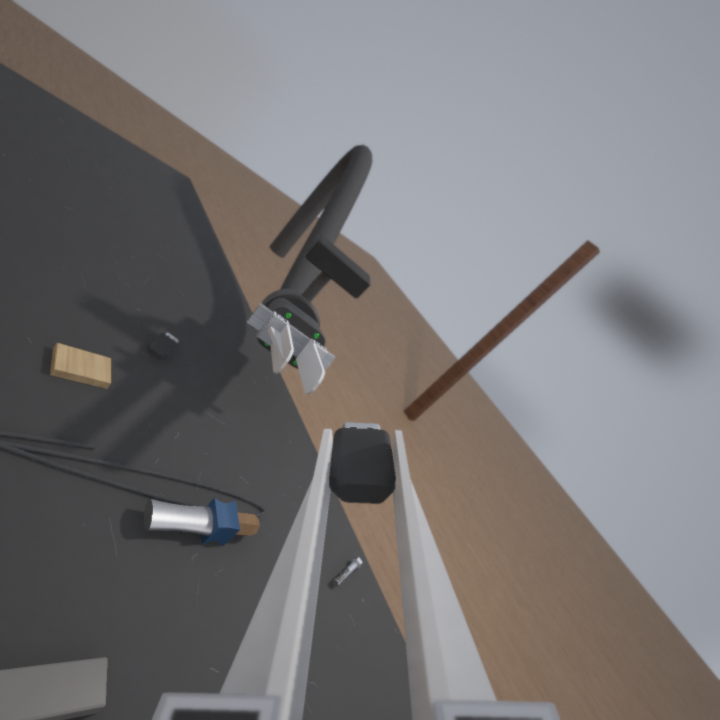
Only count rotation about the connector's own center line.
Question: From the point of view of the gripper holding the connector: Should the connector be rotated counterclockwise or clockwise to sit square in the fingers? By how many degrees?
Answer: 2 deg counterclockwise
